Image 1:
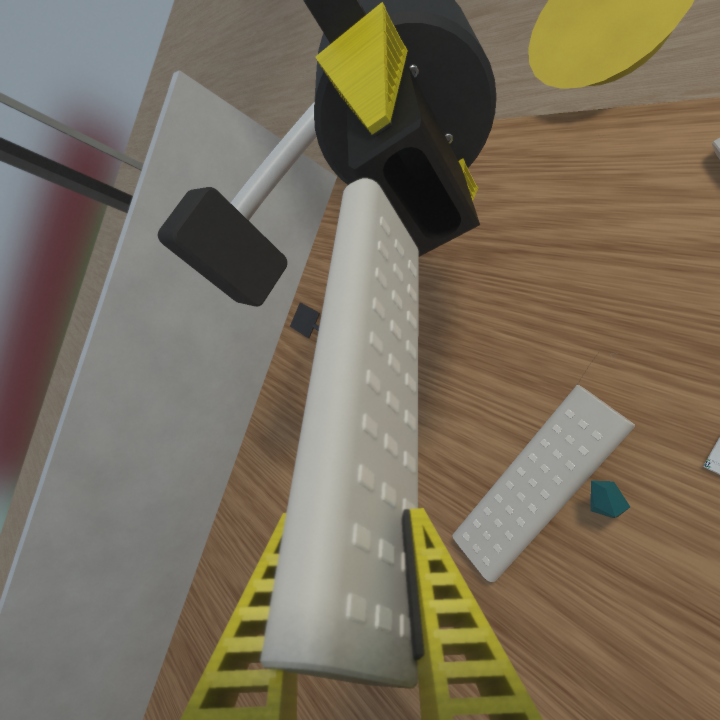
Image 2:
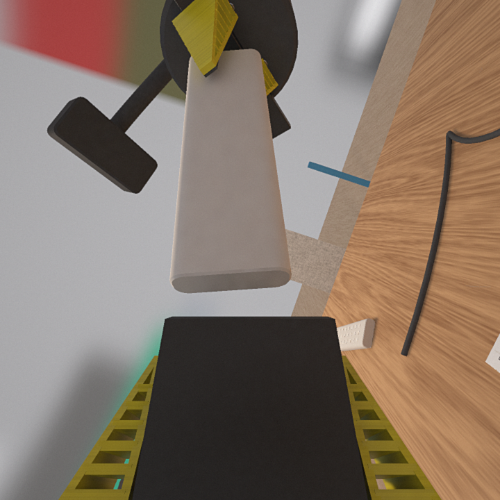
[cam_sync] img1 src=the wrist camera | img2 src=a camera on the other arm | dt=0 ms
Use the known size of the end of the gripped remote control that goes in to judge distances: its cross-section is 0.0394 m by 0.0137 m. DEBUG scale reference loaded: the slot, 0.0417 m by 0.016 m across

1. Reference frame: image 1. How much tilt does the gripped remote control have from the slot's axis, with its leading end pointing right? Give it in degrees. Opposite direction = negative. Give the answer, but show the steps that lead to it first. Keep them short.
Leading end at [382, 225]
50 mm back along its center line: [374, 329]
If it were straight, that would be at [393, 328]
The difference has a component of 19.2 px left
At about 3.4 px/mm, that's 19.2 / 3.4 = 5.6 mm
Its back end leans asin(5.6 / 50) = 6° that way, so its leading end points right
So: 6
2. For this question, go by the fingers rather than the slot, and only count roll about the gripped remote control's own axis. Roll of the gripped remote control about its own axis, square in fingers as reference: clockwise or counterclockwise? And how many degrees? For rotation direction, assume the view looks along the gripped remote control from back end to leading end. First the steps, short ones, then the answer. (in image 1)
Across its leading end, its midline runs from [368, 231] to [397, 218]
Square in the fingers, that would run from [365, 224] to [399, 225]
So it's rolled about 31° counterclockwise
So: Counterclockwise, 31 deg
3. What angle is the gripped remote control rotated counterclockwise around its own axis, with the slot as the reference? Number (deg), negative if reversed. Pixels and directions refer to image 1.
-3
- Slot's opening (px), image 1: [424, 197]
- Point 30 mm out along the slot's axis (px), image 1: [434, 249]
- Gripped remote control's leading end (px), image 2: [231, 282]
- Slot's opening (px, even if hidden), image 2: [250, 336]
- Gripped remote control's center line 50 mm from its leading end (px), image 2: [228, 172]
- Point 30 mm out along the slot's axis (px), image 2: [250, 264]
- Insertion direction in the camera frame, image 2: [0.00, 0.79, -0.62]
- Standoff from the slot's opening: 11.9 mm
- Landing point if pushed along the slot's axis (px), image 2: [229, 315]
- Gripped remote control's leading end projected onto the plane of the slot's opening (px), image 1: [380, 205]
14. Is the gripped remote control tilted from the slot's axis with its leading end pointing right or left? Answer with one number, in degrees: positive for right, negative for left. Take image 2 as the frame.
3
